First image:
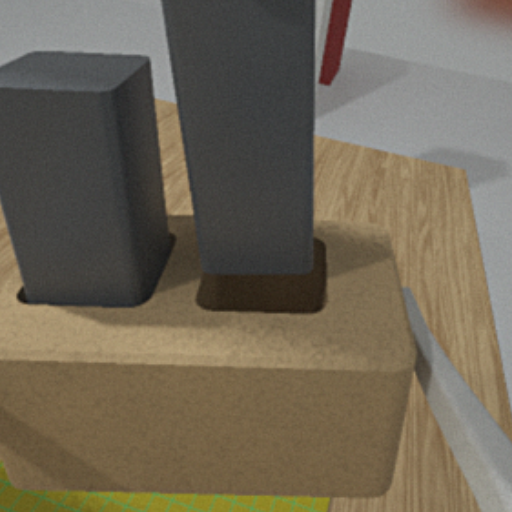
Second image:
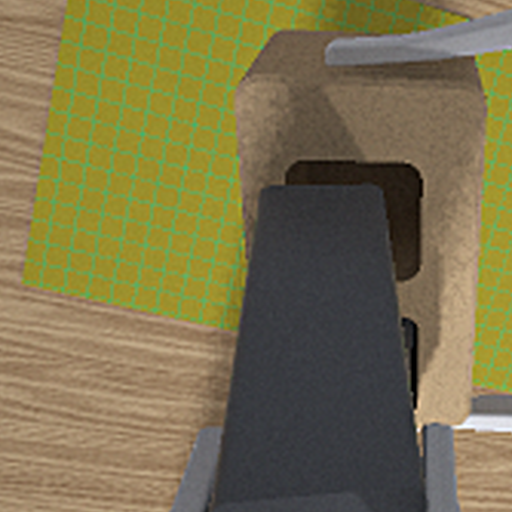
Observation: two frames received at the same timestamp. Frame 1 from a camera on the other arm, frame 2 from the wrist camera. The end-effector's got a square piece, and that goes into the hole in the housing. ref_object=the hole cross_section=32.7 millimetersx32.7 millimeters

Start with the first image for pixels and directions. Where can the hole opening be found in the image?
[266, 269]
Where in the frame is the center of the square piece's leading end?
[261, 237]
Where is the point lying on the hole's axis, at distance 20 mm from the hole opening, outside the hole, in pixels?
[266, 205]
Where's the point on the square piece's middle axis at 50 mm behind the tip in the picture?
[250, 63]
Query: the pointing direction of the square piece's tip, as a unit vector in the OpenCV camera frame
[-0.01, 0.84, 0.54]
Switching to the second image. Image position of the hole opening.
[355, 223]
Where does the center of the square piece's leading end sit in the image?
[323, 239]
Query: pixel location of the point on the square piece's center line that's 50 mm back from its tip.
[323, 364]
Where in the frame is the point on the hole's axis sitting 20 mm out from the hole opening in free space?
[349, 261]
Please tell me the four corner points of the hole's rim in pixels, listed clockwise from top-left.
[284, 159], [423, 162], [420, 281], [290, 281]
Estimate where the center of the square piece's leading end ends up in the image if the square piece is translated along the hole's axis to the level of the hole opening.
[325, 229]
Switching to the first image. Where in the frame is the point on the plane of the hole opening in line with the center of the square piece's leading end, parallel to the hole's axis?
[261, 253]
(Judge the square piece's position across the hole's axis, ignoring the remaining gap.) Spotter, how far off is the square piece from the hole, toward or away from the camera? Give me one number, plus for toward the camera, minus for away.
-7.4 mm
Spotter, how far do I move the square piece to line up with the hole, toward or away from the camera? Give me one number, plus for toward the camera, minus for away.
+7.4 mm
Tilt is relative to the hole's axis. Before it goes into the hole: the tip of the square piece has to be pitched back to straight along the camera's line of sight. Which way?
Toward the lens
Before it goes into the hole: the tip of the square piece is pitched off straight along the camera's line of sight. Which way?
Away from the lens
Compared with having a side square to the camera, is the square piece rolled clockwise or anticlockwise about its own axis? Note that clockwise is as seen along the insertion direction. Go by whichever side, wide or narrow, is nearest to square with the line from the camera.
clockwise
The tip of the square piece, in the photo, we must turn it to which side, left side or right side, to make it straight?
left
